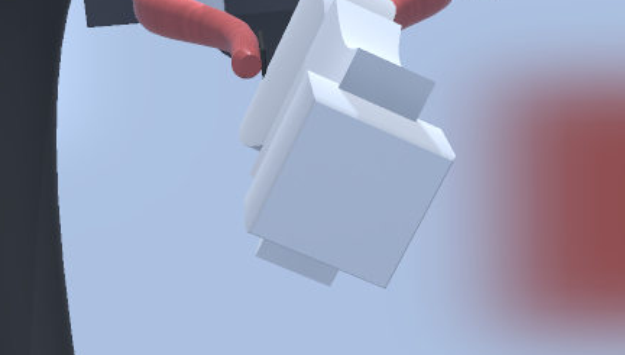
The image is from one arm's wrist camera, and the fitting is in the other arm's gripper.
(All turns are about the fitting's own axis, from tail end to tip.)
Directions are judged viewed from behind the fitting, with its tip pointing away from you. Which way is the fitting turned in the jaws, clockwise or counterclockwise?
counterclockwise

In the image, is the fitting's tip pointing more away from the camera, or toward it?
toward
